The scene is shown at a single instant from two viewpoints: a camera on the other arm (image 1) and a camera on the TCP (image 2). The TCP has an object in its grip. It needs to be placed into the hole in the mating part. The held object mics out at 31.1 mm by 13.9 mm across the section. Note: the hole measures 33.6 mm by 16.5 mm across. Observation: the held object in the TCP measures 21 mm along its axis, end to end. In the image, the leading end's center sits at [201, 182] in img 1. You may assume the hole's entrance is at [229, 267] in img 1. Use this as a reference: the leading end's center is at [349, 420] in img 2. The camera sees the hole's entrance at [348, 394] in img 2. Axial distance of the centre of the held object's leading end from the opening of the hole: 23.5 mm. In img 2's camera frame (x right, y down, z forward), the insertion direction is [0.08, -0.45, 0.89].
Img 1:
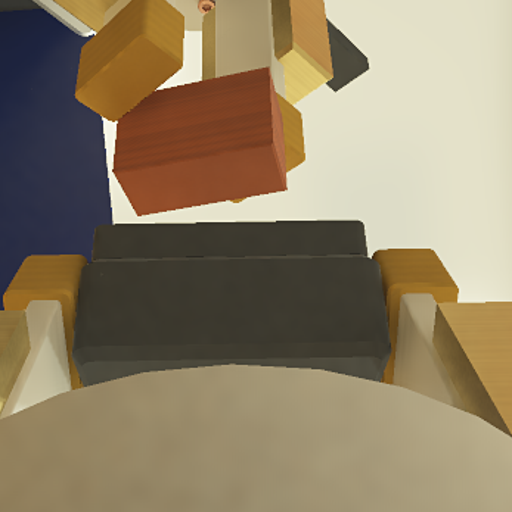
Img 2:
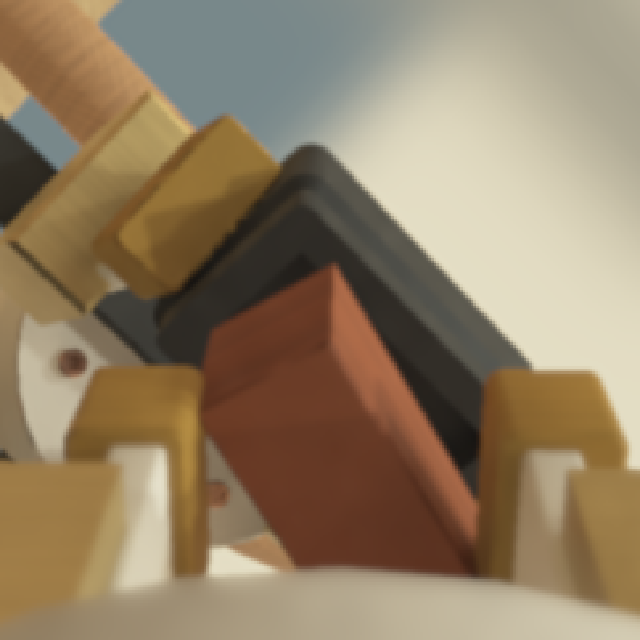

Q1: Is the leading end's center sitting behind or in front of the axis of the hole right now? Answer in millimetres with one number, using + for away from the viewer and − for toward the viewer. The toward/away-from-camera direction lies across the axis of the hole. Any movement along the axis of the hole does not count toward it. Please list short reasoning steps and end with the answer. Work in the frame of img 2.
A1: Img 2: leading end at [349, 420], hole at [348, 394]
Img 1: leading end at [201, 182], hole at [229, 267]
Let g be the gap along the axis, d the offset away from img 2's camera, and s the offset to the right in img 2
s ≈ 0.2 mm
In img 2 it looks 2.6 mm out along the axis: 0.41 g + 0.91 d = 2.6
In img 1 it looks 16.4 mm out along the axis: 0.83 g + 0.4 d - 0.39 s = 16.4
Solving: g = 23.6 mm, d = -7.8 mm
So: -7.8
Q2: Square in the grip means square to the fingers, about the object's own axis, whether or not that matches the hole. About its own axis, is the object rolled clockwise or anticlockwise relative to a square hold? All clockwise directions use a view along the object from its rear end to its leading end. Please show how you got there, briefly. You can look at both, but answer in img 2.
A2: Across its leading end, its midline runs from [294, 448] to [405, 391]
Square in the fingers, that would run from [286, 419] to [413, 421]
So it's rolled about 30° anticlockwise
So: Anticlockwise
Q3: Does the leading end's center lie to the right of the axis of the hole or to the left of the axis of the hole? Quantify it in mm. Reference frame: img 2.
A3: Right, 0.2 mm
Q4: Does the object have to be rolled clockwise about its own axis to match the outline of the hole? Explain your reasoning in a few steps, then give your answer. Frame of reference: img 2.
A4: Across its leading end, its midline runs from [294, 448] to [405, 391]
Matched to the hole, that would run from [303, 458] to [396, 380]
So it's rolled about 14° clockwise
So: No
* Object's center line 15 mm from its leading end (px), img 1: [202, 126]
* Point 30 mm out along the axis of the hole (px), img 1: [227, 136]
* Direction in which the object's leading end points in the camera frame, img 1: [0.01, 0.84, -0.54]
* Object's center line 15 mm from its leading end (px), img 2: [349, 486]
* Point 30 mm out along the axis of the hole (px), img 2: [342, 515]
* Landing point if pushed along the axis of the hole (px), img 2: [353, 335]
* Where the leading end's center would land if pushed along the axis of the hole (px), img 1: [200, 285]
